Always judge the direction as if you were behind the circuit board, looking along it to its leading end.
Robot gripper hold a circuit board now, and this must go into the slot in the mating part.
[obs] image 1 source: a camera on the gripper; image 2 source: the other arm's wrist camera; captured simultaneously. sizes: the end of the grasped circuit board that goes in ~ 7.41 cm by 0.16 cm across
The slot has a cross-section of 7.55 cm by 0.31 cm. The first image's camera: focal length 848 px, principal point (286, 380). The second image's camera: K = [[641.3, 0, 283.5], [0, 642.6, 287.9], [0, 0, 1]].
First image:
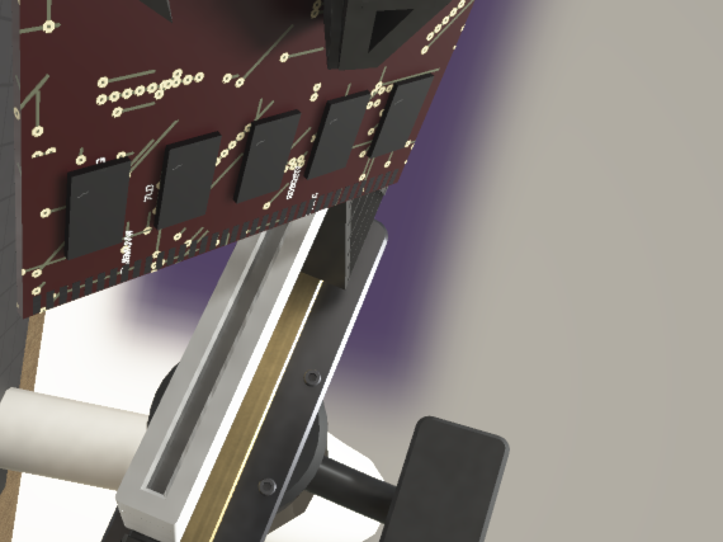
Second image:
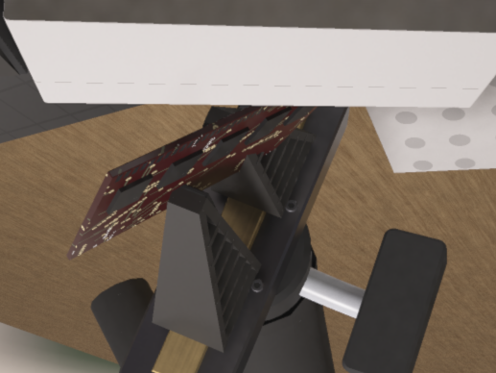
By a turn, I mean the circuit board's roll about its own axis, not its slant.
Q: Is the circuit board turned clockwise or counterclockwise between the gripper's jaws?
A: Counterclockwise
